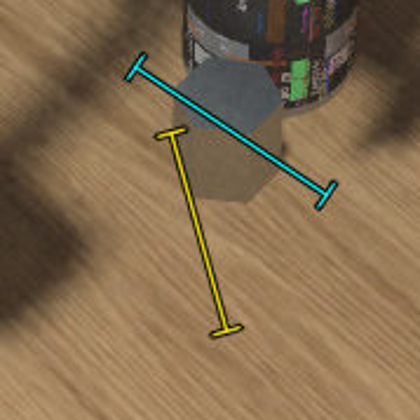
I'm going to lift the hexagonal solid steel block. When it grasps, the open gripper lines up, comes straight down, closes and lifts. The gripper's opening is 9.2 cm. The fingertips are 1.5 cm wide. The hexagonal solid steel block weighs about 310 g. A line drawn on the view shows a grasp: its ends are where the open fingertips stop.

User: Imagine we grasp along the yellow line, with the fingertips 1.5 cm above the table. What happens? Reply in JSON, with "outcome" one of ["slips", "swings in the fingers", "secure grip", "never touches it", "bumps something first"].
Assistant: {"outcome": "bumps something first"}
